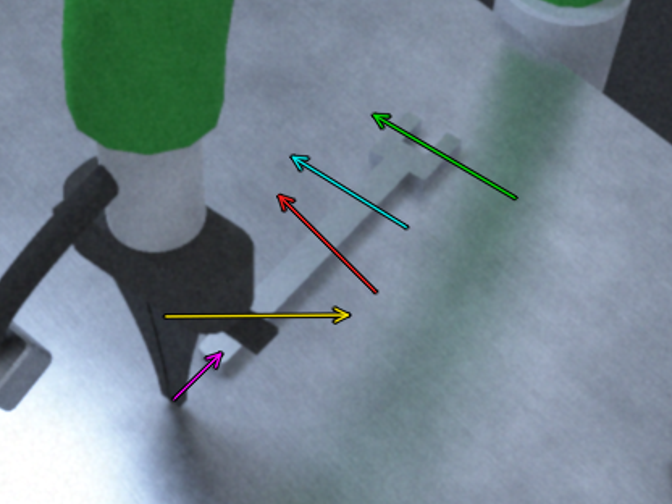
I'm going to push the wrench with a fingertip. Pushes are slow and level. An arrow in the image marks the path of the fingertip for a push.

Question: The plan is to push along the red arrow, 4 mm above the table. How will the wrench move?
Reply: It slides, and turns clockwise by about 30° (seen from above).
